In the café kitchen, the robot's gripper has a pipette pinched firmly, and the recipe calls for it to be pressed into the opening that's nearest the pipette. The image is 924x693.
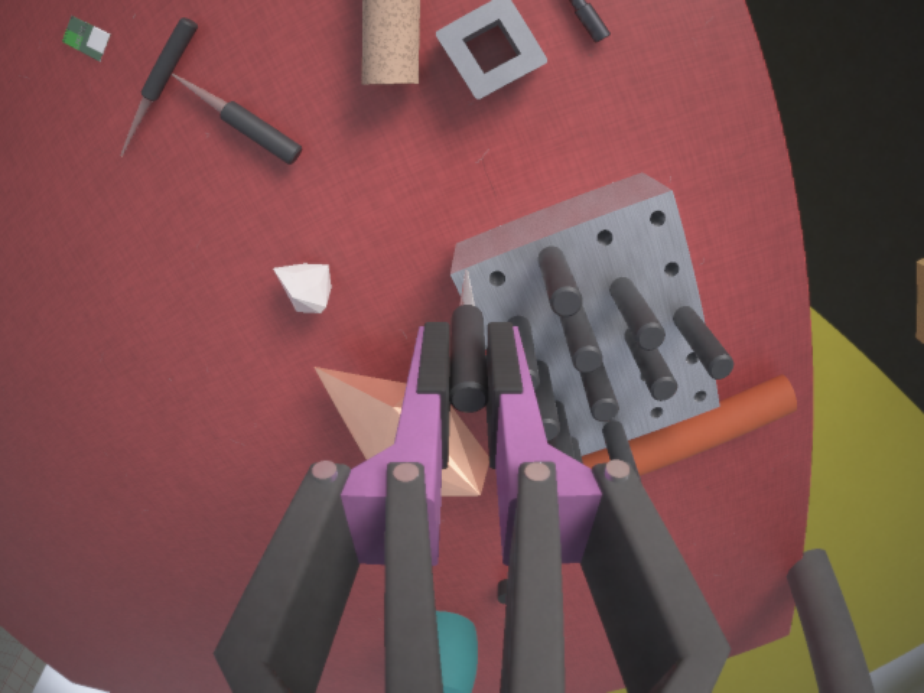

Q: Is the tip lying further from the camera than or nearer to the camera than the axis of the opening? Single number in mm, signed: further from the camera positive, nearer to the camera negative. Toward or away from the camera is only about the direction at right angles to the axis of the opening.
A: -3
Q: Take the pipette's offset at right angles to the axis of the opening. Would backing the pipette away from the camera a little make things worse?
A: No
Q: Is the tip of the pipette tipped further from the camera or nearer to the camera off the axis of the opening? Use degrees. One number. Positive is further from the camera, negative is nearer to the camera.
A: -4
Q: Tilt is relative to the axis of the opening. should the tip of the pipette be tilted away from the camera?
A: yes
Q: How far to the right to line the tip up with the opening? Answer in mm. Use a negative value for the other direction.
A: 12
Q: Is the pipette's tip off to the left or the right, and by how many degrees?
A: The left, 3°
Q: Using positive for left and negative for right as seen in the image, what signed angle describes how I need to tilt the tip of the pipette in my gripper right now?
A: -3°
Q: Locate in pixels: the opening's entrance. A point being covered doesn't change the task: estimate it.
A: (497, 278)
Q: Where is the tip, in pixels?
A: (466, 271)
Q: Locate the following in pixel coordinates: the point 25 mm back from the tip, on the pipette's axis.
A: (467, 301)
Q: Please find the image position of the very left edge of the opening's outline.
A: (488, 278)
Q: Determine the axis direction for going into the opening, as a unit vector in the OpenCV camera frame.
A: [0.05, -0.48, 0.87]
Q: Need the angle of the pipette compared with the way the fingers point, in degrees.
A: 0
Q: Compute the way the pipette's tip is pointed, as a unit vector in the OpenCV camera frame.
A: [0.00, -0.54, 0.84]
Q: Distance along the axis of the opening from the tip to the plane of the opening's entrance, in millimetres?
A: 0 mm
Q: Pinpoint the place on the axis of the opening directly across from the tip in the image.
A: (497, 278)
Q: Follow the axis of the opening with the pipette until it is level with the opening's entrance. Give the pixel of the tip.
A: (466, 270)
